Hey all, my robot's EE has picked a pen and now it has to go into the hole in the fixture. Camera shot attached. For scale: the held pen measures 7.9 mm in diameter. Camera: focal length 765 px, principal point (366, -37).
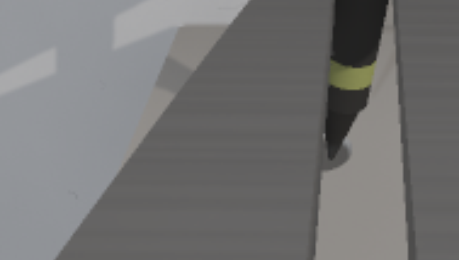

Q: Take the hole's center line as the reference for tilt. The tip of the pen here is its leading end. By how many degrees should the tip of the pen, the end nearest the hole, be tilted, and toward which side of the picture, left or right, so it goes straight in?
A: 9° to the right
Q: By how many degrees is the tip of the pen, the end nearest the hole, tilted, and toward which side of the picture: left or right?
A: 9° to the left
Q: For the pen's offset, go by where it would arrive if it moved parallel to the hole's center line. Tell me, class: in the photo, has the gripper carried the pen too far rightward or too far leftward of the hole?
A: It has carried it too far rightward.
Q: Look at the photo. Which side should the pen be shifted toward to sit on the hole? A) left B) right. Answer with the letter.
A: A
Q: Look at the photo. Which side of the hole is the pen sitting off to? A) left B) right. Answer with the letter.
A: B
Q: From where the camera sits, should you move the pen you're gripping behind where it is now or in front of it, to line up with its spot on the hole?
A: Behind
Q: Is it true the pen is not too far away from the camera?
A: Yes
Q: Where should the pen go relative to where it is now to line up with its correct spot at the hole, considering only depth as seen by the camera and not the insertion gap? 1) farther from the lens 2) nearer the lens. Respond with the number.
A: 1
